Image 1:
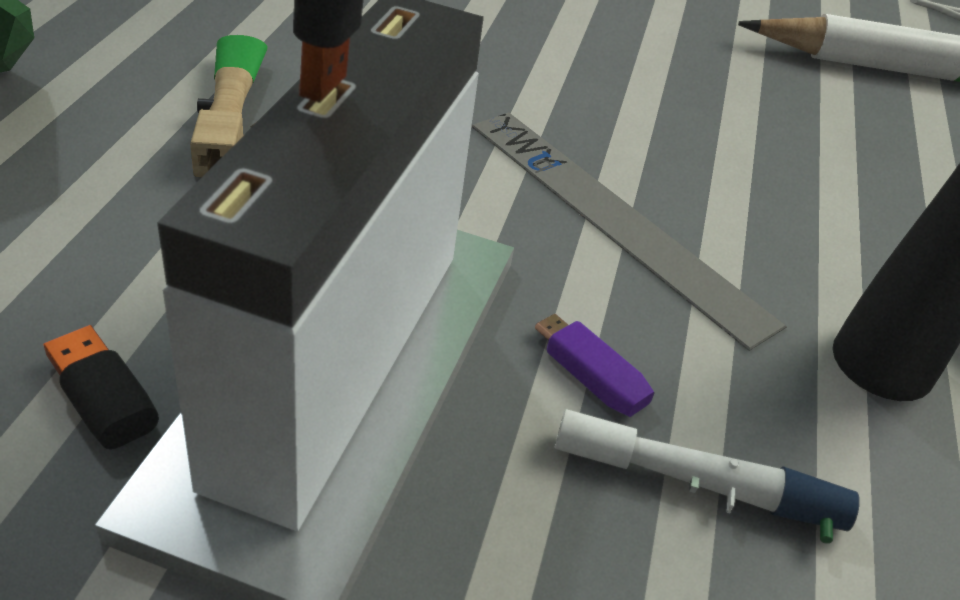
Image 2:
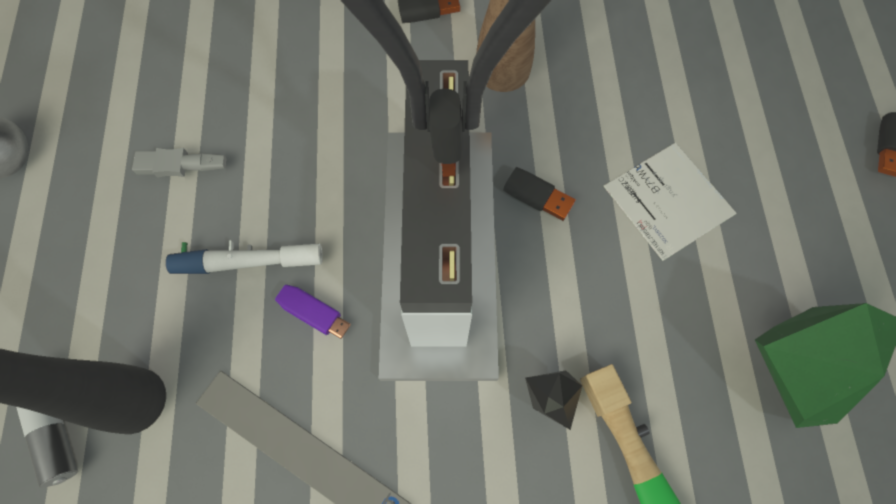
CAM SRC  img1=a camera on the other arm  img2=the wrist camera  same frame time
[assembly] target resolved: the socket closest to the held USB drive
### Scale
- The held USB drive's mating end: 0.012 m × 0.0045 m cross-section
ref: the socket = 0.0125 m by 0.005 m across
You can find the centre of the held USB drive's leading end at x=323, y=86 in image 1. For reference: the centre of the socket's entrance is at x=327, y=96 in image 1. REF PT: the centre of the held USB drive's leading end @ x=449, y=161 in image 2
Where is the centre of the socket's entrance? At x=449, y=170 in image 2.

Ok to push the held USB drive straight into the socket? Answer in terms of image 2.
No. Swing the held USB drive's tail end 2.6° right, pivoting on its tip. Shift the held USB drive 1.8 mm to the near side. Then push it straight in.
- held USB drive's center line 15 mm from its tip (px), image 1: x=328, y=14
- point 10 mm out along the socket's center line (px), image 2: x=449, y=156
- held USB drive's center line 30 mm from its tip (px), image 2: x=445, y=115
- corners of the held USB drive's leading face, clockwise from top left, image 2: x=442, y=146, x=455, y=145, x=455, y=176, x=442, y=176
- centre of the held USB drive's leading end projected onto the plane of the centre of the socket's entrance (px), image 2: x=449, y=165
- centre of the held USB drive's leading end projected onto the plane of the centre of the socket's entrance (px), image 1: x=323, y=101
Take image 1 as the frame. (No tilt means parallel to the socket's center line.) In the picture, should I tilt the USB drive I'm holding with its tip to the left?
No
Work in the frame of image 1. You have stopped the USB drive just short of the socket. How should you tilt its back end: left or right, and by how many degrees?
Left, 3.1°
